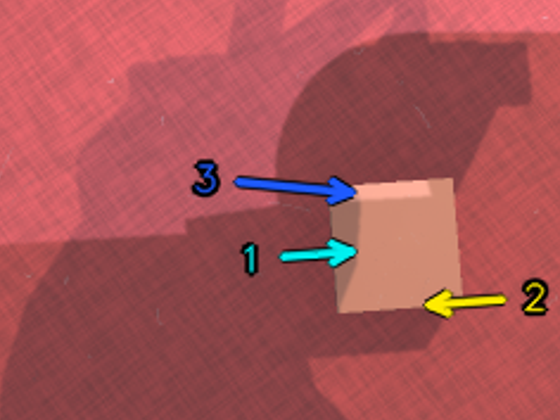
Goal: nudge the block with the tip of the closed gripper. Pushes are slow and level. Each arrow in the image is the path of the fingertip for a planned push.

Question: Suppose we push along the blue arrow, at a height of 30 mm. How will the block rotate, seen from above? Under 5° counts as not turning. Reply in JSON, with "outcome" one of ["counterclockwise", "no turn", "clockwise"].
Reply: {"outcome": "clockwise"}
